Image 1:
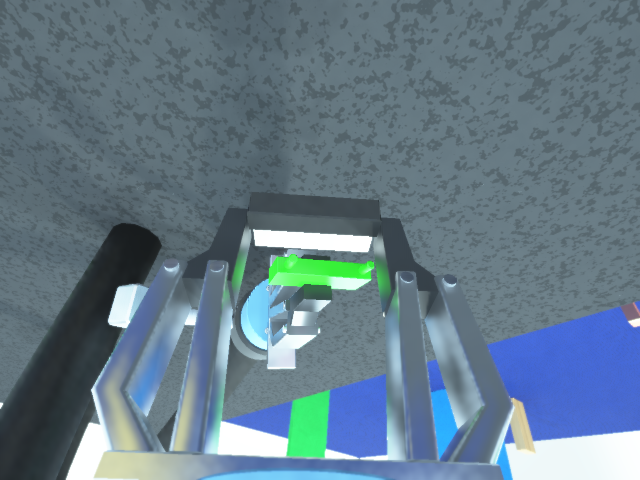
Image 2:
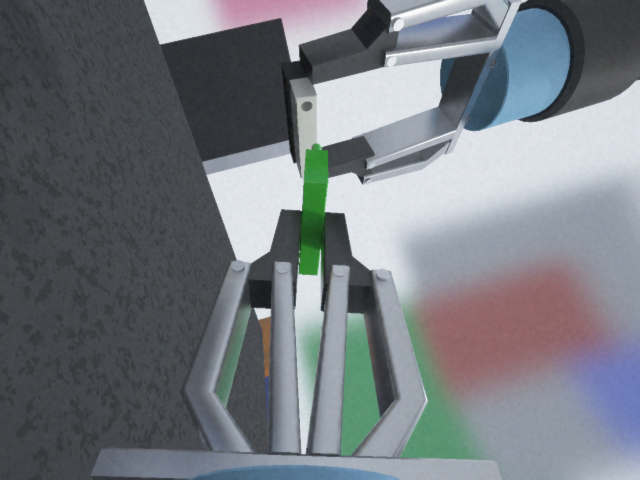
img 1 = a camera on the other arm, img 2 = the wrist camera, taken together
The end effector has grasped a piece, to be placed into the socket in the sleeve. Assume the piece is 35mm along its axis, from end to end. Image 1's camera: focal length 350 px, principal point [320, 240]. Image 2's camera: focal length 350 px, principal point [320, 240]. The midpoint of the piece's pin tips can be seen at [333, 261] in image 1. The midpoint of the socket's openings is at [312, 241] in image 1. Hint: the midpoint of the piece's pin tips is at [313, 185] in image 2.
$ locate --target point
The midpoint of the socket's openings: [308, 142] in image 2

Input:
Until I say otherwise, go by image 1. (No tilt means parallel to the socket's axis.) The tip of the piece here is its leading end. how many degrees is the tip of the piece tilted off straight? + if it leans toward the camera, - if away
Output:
+13°
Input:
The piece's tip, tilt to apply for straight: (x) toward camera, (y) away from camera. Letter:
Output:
y
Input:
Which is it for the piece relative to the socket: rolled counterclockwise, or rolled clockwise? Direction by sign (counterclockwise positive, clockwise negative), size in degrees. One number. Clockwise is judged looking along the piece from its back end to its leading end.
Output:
-6
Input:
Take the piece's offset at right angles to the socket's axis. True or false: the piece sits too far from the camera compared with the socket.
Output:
True
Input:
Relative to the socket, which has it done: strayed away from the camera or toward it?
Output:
away
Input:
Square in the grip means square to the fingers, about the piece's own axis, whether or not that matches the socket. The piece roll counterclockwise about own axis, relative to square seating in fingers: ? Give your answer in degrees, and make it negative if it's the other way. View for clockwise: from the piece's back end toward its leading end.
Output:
0
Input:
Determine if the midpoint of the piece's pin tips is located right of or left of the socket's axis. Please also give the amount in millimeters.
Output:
right, 11.7 mm
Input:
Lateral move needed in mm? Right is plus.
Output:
-11.7 mm
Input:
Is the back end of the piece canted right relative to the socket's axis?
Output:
no
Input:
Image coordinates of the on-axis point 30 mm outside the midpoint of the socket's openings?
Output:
[309, 276]
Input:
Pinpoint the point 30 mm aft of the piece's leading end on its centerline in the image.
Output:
[315, 277]
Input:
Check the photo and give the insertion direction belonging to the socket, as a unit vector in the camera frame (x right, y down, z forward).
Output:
[0.07, -0.62, -0.78]
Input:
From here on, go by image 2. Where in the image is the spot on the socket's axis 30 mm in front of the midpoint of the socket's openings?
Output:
[323, 190]
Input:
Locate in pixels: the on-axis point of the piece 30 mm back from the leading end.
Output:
[311, 227]
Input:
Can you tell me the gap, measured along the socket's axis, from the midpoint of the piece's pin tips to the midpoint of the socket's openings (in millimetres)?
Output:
17.0 mm
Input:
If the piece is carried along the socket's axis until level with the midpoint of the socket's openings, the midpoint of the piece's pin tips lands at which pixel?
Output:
[305, 160]
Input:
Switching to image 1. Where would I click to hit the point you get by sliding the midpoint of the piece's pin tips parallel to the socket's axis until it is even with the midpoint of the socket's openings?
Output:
[337, 240]
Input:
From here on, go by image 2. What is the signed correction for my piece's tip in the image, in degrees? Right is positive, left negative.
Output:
-11°
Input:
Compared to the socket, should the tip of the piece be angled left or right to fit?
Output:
Left.
